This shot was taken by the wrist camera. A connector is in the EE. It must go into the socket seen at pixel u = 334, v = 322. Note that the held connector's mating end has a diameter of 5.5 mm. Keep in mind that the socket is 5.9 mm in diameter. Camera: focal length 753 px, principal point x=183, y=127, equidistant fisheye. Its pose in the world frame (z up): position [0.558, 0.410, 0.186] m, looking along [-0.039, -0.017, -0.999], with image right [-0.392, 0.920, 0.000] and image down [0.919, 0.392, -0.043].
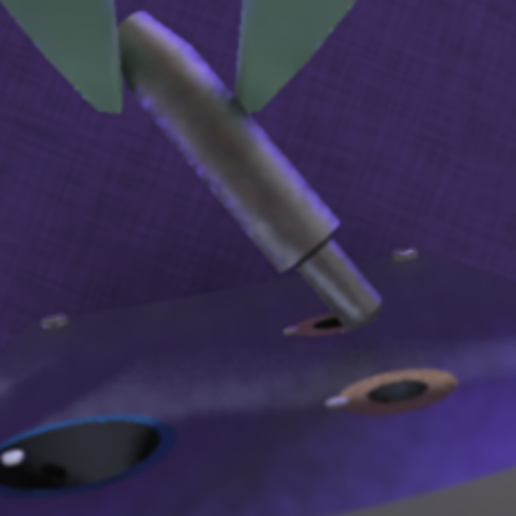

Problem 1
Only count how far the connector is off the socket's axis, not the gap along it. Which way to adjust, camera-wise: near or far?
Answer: Far.
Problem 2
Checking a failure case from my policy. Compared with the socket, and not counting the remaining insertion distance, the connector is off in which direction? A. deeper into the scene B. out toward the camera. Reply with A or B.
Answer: B
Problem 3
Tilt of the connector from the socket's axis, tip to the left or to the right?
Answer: right
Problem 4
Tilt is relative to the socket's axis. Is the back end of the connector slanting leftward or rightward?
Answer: It slants leftward.
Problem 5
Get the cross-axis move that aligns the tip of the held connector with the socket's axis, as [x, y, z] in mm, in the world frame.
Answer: [1.4, -2.0, -10.4]
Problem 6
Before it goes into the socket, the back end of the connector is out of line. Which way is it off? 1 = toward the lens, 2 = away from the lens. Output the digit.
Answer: 2
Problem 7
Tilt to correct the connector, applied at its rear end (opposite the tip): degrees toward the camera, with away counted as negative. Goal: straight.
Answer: 2°
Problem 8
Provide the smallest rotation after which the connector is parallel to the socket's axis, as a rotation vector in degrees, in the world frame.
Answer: [-4, 6, -29]
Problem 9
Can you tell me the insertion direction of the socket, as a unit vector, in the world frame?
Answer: [0.83, 0.55, 0.00]
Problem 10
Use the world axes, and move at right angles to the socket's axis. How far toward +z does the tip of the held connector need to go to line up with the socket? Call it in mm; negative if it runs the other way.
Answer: -10.4
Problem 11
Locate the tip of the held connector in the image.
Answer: x=368, y=318
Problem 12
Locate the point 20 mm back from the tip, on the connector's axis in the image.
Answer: x=260, y=188
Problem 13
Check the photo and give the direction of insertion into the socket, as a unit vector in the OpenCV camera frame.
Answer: [0.18, 0.98, -0.04]
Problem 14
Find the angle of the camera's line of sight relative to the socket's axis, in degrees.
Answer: 76
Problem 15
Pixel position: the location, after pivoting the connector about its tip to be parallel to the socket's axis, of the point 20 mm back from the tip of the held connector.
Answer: x=339, y=151
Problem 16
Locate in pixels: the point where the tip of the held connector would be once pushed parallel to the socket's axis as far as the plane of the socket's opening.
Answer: x=371, y=336
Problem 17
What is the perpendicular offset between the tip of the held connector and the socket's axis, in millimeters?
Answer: 10.7
